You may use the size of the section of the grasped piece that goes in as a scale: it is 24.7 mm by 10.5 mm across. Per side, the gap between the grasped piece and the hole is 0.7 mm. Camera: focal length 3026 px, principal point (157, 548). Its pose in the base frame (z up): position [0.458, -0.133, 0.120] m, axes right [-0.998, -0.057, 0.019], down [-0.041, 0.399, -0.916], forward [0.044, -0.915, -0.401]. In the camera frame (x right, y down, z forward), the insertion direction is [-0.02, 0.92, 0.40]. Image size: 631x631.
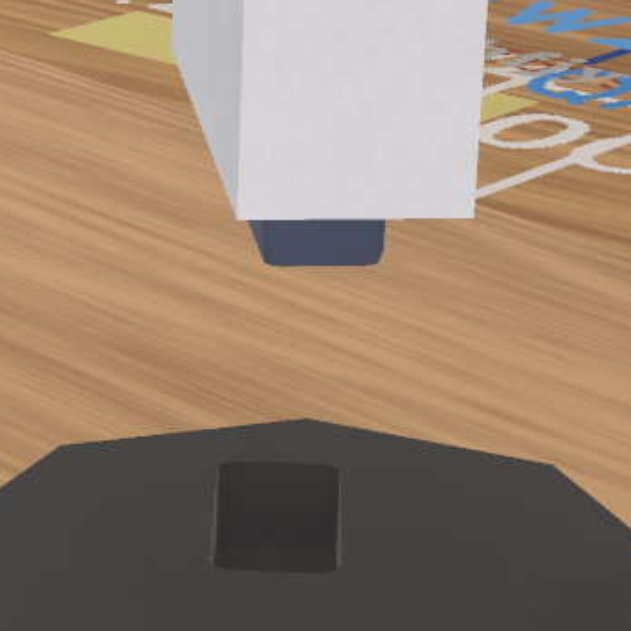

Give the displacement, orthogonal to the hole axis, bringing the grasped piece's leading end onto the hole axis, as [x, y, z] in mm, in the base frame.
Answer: [1.5, -2.4, 0.0]

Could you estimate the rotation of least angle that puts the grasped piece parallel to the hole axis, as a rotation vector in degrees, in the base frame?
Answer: [0, 0, 0]

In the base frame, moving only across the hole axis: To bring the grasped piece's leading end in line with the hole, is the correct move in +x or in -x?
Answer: +x

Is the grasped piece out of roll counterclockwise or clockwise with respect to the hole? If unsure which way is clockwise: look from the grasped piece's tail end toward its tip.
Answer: Counterclockwise

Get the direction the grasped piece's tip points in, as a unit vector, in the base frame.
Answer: [0.00, 0.00, -1.00]

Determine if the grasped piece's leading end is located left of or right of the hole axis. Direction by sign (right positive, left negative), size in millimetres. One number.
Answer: 1.5

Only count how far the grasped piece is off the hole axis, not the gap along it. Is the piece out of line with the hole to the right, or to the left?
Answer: right

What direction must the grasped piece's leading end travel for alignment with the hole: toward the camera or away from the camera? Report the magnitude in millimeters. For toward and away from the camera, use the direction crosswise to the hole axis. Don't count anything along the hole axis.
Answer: Away, 2.4 mm

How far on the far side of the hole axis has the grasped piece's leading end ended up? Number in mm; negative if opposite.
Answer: -2.4

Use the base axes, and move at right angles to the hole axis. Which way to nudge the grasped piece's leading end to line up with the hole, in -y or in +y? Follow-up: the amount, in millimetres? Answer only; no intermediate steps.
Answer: -y, 2.4 mm

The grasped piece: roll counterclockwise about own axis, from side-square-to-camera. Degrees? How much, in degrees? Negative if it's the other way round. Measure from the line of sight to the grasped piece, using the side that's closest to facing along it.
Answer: 9
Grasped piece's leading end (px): (305, 224)
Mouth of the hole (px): (276, 514)
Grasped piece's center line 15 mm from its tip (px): (311, 58)
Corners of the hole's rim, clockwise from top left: (218, 460), (340, 465), (340, 574), (207, 568)
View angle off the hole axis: 67°
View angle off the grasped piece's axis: 73°
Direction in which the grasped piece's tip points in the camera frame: [-0.02, 0.92, 0.40]
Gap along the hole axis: 29.1 mm
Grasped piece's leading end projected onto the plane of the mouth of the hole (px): (292, 525)
